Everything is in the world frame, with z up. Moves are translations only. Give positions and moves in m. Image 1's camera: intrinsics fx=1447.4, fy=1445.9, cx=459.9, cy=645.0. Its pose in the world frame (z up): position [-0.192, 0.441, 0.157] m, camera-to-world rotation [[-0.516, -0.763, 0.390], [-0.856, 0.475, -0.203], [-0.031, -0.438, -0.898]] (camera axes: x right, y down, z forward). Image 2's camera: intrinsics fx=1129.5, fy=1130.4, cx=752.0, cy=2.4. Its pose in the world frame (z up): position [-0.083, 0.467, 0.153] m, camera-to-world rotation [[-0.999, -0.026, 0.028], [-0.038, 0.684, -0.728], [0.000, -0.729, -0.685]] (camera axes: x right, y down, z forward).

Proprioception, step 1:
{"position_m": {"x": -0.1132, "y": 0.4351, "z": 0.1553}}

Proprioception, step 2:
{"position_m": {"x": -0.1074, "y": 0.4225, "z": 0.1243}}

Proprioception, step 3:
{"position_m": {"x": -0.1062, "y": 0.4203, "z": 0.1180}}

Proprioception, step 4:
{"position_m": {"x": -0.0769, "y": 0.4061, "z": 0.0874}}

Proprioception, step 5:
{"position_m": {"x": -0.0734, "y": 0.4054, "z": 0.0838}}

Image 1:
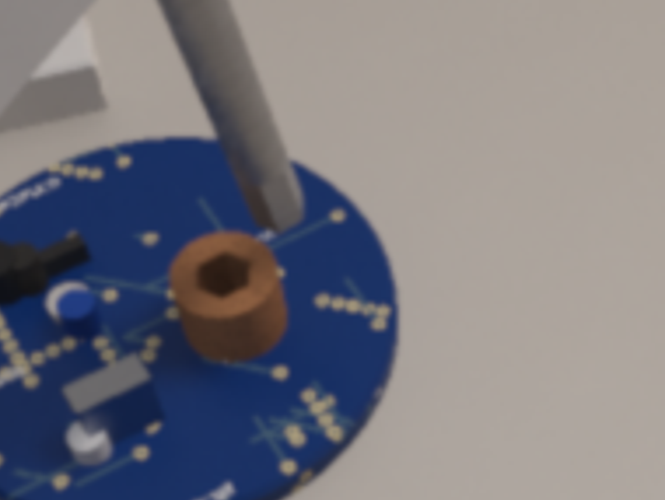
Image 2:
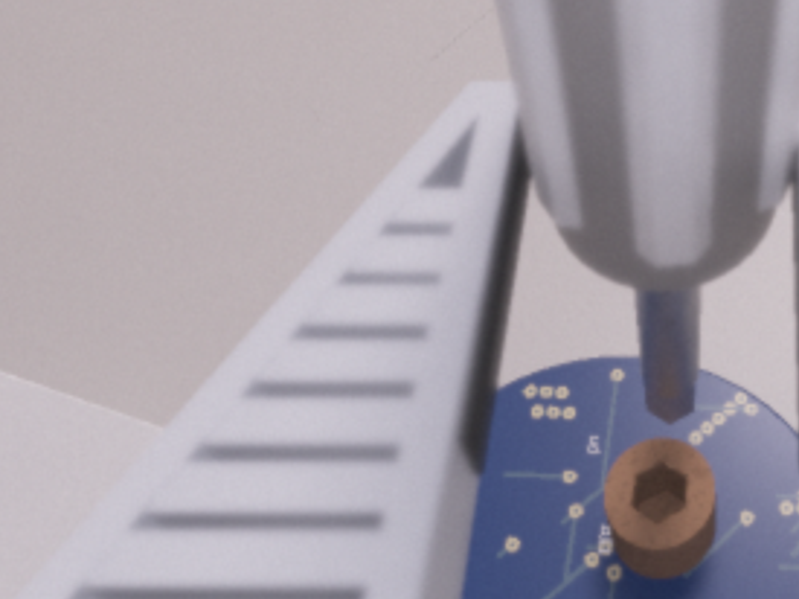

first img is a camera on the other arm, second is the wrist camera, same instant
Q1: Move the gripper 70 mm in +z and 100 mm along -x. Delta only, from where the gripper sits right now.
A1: {"x": -0.1000, "y": 0.0000, "z": 0.0700}
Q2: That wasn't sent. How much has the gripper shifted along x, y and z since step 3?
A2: {"x": 0.0328, "y": -0.0149, "z": -0.0342}
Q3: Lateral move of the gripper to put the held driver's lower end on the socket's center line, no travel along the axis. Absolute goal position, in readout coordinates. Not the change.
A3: {"x": -0.0724, "y": 0.4142, "z": 0.0838}
